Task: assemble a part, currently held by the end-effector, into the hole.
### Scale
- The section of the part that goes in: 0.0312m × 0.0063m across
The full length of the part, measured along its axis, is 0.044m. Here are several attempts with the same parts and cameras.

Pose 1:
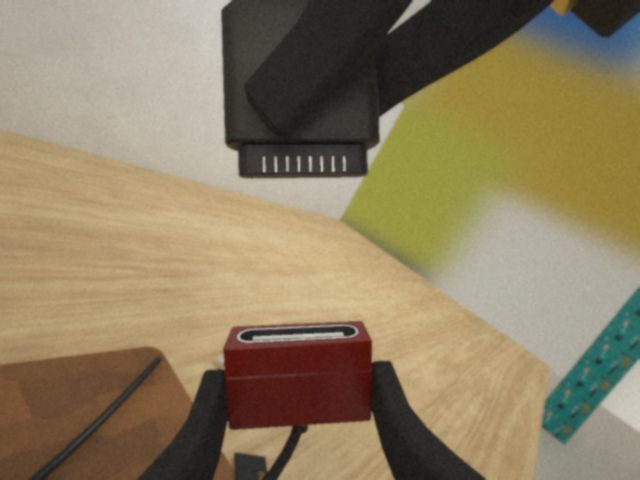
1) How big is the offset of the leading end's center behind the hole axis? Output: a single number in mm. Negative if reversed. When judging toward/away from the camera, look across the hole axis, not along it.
-5.1
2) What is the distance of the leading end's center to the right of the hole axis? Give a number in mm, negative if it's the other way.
2.6
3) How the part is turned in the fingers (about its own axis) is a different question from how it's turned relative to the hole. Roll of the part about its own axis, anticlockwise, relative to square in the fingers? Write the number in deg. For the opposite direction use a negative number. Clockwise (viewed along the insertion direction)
28.6
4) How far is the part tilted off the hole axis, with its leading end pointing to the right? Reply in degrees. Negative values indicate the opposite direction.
0.1
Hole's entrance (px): (298, 333)

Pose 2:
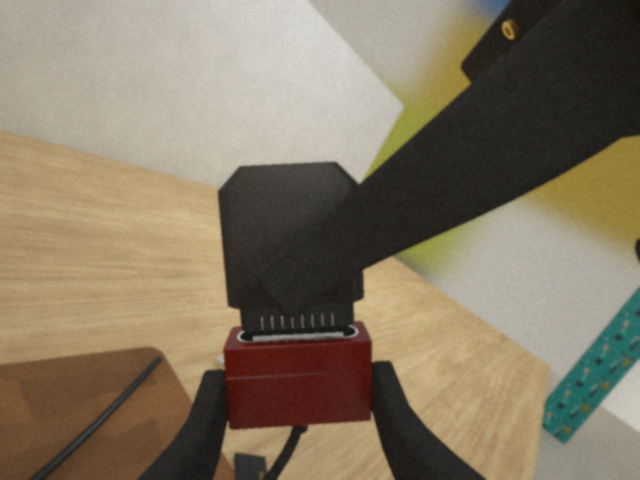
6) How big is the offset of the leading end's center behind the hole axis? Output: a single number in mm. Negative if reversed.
0.0
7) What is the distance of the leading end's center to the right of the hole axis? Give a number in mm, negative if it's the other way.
0.0
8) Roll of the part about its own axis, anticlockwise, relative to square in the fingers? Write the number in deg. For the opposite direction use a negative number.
10.6
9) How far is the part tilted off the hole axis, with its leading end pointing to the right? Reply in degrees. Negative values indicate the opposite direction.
1.7
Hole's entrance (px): (298, 333)

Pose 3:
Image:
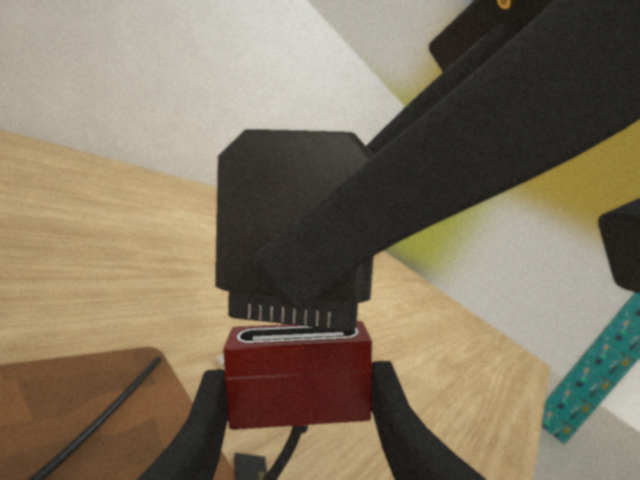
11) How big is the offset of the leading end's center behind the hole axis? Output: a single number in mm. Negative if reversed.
-12.5
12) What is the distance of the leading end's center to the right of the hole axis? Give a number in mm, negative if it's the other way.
-1.7
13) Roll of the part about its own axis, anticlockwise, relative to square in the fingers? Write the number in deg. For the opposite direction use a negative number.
-13.3
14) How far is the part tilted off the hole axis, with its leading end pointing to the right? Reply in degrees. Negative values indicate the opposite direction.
-4.3
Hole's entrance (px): (298, 333)

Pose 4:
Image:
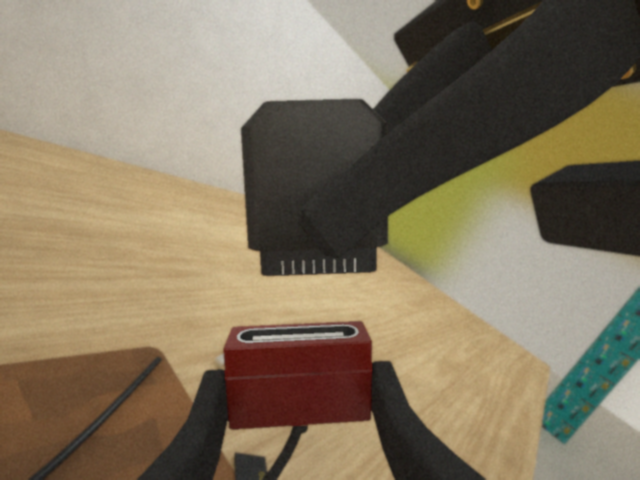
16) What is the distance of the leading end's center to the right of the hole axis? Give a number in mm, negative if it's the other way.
6.0
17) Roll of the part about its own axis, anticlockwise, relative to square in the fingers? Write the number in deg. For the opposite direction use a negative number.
-15.3
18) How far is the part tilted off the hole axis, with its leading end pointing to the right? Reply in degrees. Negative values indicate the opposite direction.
0.7
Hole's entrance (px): (298, 333)
